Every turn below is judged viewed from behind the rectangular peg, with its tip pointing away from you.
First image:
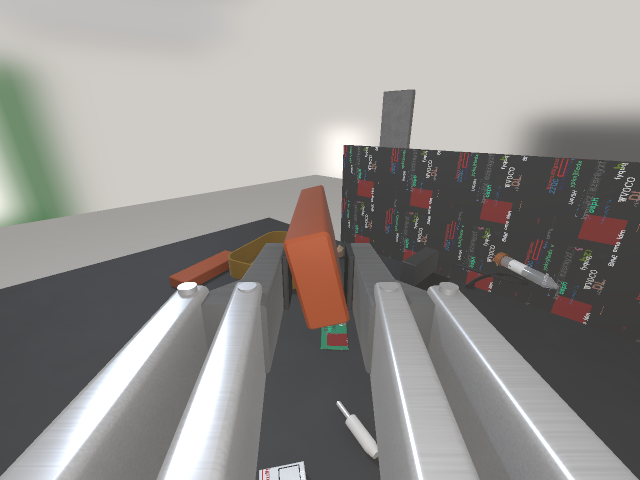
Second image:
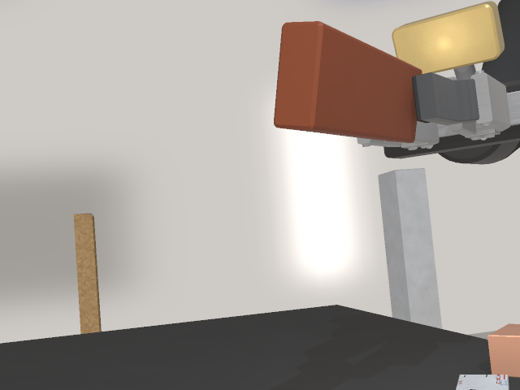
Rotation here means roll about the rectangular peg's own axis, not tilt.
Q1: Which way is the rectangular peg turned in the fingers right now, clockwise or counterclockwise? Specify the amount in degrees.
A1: counterclockwise, 14°

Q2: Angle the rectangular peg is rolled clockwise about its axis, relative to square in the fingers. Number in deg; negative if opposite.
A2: -14

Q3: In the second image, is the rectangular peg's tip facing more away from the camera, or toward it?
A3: toward
